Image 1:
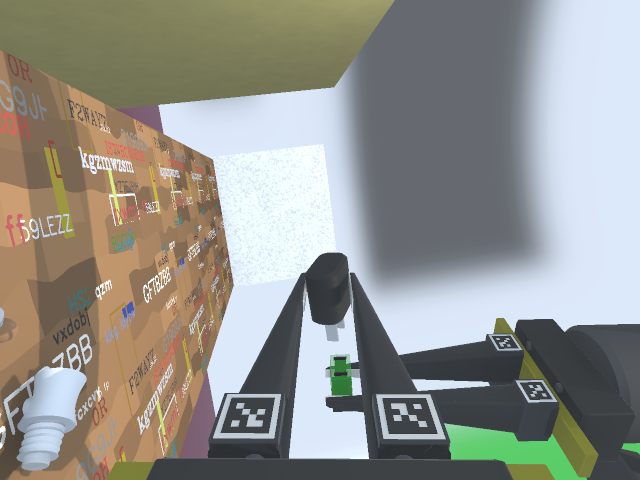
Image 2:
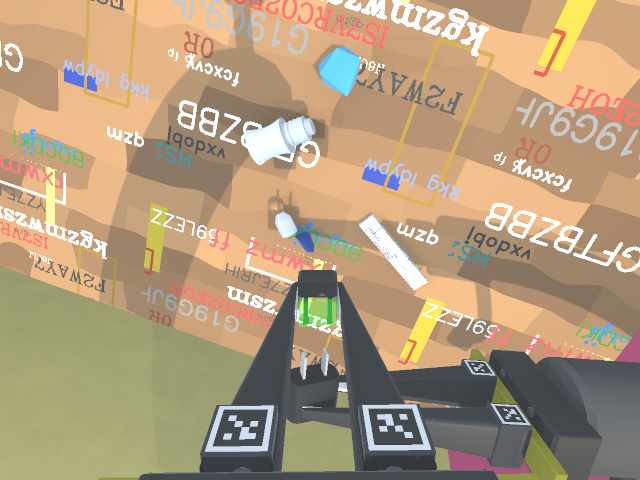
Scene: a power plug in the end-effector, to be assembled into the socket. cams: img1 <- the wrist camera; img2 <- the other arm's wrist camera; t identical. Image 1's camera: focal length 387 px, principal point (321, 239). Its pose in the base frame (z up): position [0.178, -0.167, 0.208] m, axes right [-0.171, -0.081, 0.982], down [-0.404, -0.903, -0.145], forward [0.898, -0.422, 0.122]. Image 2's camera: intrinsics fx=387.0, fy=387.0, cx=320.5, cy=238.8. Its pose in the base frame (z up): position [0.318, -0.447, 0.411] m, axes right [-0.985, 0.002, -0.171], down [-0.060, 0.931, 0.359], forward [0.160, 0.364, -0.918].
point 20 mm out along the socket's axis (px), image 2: (317, 351)
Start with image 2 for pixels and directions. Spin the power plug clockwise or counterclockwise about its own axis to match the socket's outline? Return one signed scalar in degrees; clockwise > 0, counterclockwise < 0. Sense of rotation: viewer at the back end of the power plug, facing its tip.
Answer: -18
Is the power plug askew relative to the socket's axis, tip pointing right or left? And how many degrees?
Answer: right, 4 degrees
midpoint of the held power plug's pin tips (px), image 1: (336, 334)
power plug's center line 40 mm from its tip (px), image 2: (310, 405)
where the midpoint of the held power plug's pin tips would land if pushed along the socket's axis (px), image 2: (314, 319)
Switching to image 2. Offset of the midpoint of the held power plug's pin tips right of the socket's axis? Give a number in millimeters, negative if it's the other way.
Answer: -1.5
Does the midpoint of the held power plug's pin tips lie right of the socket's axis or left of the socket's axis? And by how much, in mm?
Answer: left, 1.5 mm
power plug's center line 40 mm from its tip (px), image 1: (327, 270)
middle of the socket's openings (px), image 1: (340, 365)
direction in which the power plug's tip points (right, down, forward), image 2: [0.08, -0.91, -0.41]
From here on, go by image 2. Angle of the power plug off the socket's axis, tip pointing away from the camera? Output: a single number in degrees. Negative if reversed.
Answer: -4
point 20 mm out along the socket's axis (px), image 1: (338, 338)
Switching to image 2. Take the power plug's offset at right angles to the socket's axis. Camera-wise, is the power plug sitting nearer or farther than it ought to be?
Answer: farther
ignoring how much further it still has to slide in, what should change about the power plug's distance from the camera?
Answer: make it closer
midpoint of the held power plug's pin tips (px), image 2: (315, 353)
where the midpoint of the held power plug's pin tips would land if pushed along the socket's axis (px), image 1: (338, 364)
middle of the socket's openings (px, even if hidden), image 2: (317, 320)
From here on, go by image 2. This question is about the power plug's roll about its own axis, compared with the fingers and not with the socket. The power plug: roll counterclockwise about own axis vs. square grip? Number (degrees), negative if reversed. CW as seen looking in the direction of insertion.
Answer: -18
